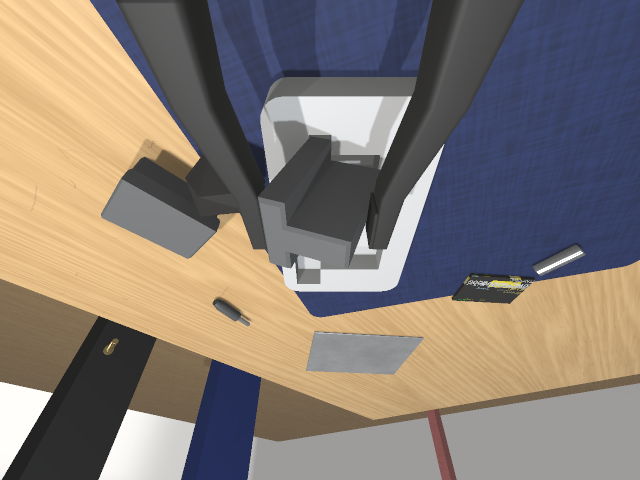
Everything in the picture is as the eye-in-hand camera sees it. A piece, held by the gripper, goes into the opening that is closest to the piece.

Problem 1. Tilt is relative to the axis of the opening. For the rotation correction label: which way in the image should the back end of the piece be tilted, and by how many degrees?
Right, 19.8°

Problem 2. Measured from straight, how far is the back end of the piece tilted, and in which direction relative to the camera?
4.5°, toward the camera

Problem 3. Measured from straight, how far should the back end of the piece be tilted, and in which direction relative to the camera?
4.5°, away from the camera

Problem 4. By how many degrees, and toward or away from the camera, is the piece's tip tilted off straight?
4.5 degrees, away from the camera.
